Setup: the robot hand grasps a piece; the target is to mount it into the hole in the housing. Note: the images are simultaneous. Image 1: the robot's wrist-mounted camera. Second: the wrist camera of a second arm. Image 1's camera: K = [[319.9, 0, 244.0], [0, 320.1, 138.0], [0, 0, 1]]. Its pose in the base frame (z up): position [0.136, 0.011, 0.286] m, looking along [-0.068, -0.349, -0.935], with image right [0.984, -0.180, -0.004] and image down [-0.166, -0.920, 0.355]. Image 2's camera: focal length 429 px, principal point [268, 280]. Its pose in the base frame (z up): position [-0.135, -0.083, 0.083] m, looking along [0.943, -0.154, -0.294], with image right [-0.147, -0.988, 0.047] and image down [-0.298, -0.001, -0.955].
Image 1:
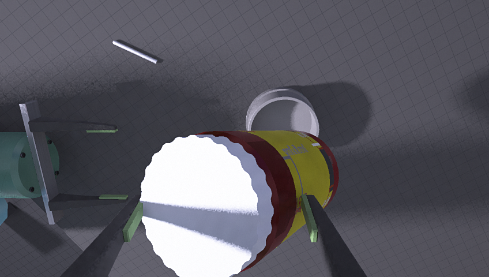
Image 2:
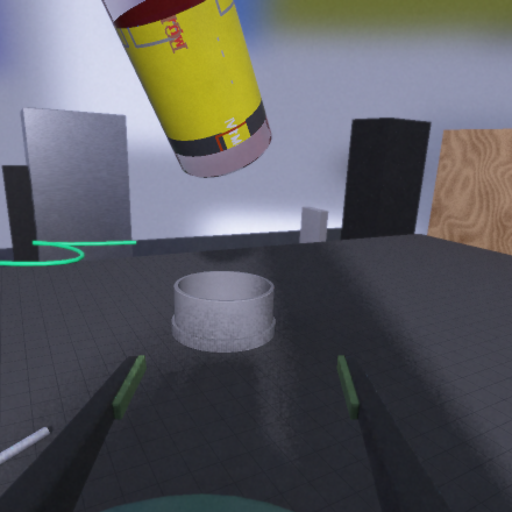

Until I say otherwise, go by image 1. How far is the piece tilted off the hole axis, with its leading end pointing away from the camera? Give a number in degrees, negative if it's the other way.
27.4
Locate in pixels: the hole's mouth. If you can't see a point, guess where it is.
[283, 131]
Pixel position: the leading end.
[295, 173]
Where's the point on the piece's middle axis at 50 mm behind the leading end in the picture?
[266, 183]
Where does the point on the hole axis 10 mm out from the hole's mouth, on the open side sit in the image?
[284, 135]
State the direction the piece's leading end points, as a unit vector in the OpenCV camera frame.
[0.48, -0.02, 0.88]
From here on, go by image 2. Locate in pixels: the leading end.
[226, 150]
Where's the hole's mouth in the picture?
[224, 284]
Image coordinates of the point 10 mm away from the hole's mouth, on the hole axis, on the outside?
[225, 270]
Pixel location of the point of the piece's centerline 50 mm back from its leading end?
[196, 72]
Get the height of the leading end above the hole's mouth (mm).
90 mm
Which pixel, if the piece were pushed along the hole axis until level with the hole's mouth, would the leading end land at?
[224, 284]
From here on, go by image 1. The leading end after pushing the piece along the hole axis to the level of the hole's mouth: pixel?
[282, 131]
